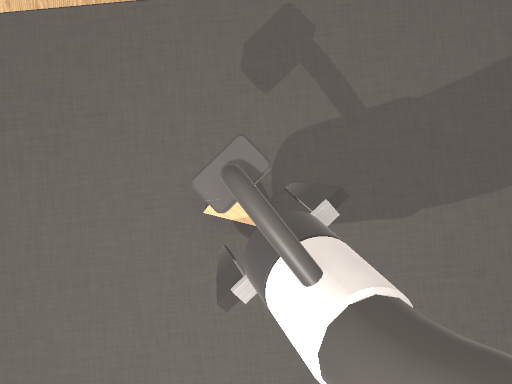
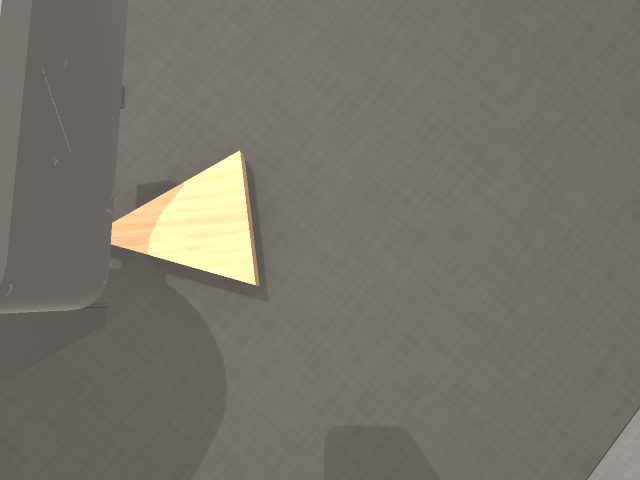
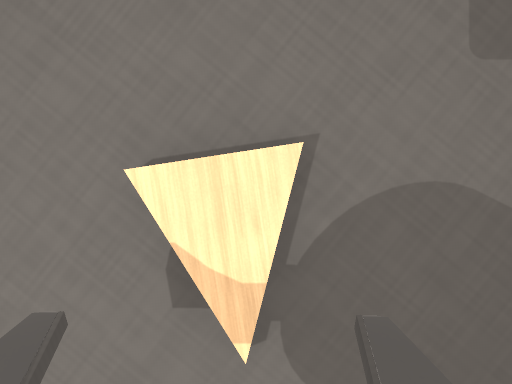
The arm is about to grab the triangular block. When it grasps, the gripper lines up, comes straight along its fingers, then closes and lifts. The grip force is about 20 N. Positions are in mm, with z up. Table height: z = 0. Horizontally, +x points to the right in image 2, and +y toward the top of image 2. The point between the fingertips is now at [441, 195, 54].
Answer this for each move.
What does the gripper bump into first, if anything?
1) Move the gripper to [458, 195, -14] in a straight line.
The table
